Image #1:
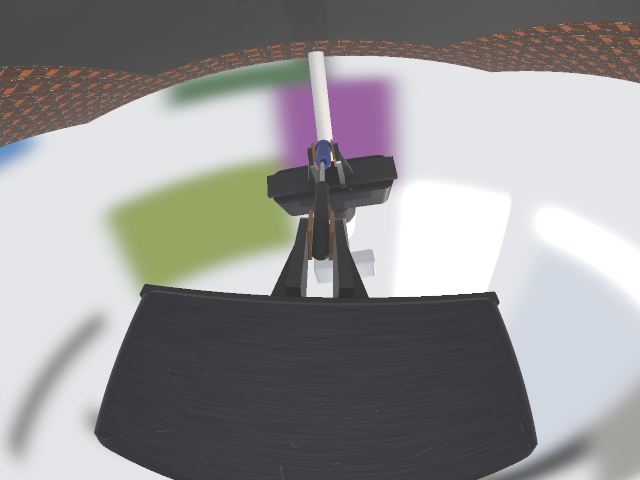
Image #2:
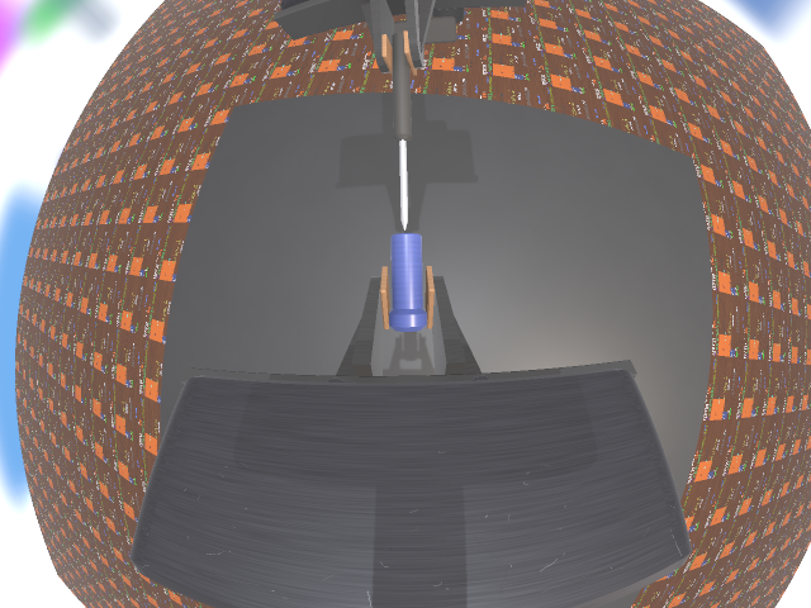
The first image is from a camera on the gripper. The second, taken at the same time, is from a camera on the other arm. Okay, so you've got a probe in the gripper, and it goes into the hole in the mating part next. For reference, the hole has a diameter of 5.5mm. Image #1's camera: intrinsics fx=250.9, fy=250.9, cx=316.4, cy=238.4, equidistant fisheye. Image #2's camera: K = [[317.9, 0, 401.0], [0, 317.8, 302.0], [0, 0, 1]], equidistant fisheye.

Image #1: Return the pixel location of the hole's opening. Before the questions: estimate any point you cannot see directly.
(323, 162)
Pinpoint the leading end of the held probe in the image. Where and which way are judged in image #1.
(322, 161)
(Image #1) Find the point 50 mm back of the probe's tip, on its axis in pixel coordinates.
(321, 195)
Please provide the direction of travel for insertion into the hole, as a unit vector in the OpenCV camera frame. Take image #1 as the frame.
[0.03, -0.65, 0.76]
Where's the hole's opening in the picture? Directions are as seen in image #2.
(406, 235)
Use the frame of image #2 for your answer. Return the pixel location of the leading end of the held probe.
(404, 230)
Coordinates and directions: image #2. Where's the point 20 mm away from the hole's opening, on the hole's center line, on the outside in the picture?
(405, 185)
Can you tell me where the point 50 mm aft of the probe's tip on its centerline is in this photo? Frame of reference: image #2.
(402, 116)
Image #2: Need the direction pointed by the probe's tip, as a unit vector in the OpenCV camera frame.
[0.02, 1.00, 0.06]
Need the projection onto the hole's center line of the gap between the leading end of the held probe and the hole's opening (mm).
2.2 mm
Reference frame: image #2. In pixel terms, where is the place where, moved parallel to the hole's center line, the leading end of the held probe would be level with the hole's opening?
(404, 236)
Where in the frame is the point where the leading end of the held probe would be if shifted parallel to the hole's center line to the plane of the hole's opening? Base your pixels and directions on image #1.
(322, 160)
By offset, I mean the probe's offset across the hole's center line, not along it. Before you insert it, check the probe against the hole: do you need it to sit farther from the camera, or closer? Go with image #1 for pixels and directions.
Farther
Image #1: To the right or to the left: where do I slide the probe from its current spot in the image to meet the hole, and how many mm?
To the right, 0.8 mm
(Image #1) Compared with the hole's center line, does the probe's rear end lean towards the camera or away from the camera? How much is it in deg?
0°
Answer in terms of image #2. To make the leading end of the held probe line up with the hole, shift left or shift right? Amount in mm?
right, 0.5 mm
